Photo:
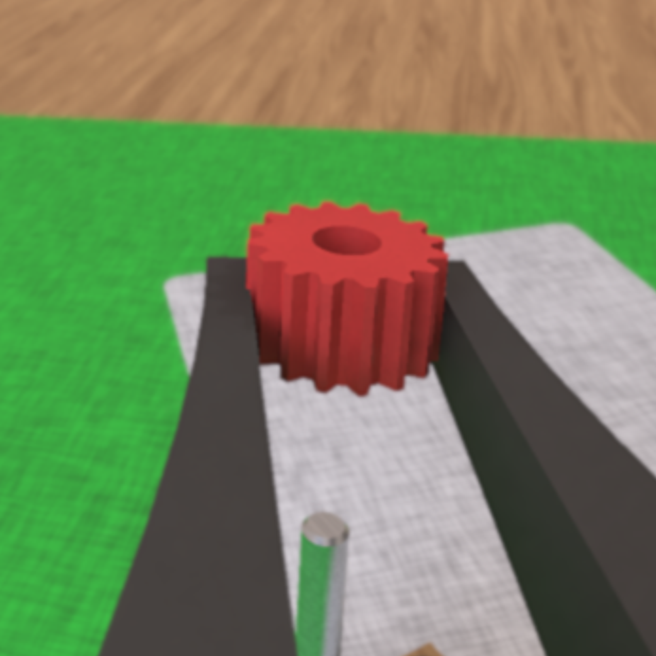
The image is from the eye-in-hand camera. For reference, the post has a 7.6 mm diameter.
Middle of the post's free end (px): (325, 524)
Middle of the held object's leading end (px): (340, 340)
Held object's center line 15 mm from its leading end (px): (346, 249)
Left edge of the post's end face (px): (306, 522)
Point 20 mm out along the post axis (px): (332, 414)
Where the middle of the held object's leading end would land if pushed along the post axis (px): (328, 516)
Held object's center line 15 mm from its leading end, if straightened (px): (346, 249)
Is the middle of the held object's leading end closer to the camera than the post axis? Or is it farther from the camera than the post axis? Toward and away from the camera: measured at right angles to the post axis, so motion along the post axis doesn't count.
Farther
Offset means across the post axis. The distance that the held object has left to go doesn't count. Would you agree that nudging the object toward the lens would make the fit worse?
No
